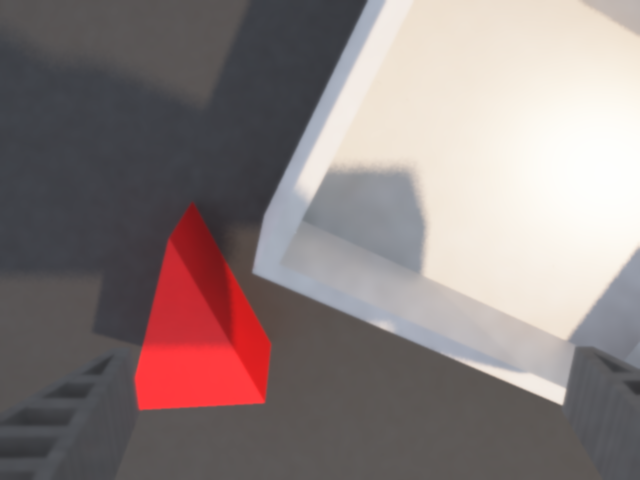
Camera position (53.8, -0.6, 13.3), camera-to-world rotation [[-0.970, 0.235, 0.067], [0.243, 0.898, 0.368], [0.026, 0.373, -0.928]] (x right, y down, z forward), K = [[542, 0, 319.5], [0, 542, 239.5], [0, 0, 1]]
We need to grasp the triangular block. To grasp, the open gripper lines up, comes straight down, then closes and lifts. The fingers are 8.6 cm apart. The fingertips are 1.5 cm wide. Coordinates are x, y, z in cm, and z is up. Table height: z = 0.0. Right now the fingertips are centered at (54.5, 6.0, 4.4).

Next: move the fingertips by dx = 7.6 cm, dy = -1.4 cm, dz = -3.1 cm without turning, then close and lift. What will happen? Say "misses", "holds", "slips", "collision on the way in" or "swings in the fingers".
collision on the way in
